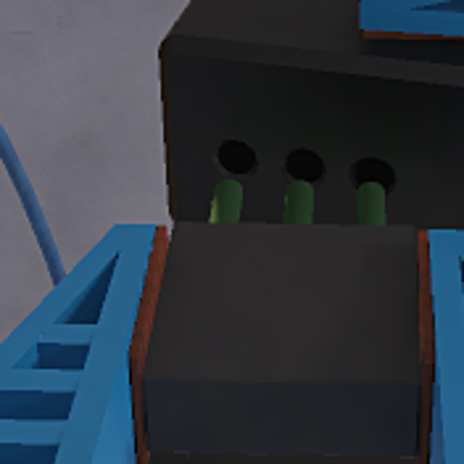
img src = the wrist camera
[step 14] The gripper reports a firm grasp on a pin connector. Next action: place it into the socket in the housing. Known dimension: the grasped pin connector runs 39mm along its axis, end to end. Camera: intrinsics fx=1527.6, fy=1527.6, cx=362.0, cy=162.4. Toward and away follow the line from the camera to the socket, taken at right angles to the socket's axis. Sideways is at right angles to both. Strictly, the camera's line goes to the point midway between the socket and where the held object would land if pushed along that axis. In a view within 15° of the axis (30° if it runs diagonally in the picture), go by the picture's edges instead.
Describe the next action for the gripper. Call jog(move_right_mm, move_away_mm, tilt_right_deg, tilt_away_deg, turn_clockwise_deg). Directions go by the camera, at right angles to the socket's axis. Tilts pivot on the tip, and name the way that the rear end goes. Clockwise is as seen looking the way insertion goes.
jog(-0.8, -1.7, -10, 5, 0)
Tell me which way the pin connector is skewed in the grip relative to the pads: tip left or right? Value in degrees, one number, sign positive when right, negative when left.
0
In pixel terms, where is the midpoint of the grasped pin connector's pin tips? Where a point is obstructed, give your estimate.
(300, 192)
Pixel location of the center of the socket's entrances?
(303, 168)
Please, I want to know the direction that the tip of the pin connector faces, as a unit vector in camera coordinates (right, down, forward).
[0.01, -0.51, 0.86]
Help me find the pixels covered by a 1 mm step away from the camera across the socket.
7.3
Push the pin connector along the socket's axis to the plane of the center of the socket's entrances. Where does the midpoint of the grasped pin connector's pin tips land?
(304, 182)
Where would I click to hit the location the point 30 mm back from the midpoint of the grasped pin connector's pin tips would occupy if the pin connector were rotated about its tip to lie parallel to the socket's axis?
(224, 357)
